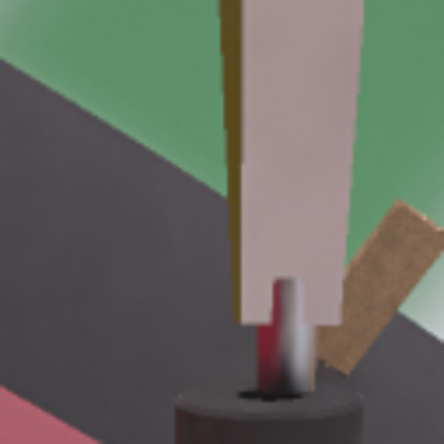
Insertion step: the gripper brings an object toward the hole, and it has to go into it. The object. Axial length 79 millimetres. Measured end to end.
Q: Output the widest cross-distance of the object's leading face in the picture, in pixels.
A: 58
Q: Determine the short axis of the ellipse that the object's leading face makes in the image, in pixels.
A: 10
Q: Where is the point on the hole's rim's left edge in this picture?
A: (236, 395)
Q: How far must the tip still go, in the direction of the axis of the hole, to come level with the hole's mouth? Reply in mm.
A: 0 mm
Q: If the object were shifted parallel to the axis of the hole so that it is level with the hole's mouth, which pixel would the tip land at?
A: (285, 393)
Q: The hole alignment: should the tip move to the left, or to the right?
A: Left
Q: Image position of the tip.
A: (285, 390)
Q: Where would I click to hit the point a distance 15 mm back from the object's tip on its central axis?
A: (288, 166)
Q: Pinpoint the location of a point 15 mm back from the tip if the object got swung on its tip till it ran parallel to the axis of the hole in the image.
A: (286, 166)
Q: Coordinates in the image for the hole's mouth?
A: (269, 395)
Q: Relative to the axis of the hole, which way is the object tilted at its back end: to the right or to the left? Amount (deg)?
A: 1 degree right
